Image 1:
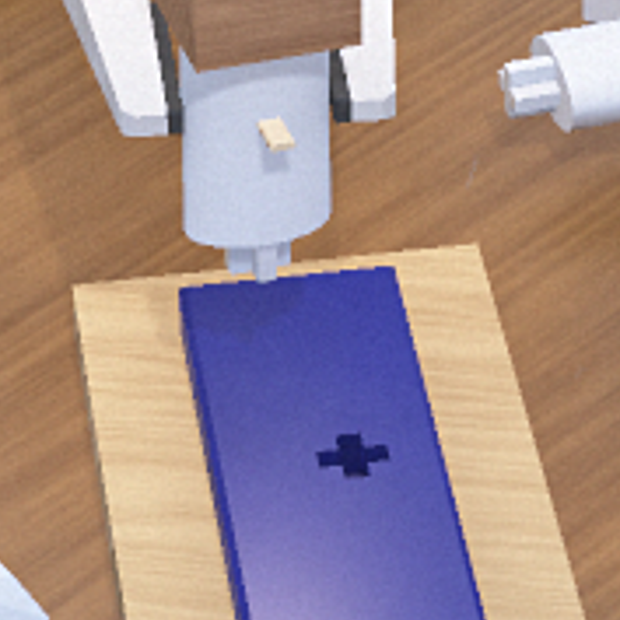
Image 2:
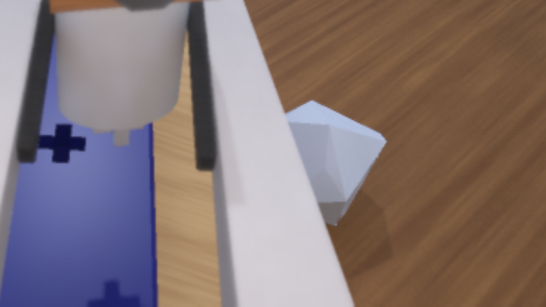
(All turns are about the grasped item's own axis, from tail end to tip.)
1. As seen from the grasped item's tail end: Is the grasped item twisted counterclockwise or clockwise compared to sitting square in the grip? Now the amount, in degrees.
Counterclockwise, 11°
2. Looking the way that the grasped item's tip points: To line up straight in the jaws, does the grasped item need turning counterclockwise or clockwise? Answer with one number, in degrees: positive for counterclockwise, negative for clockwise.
-11
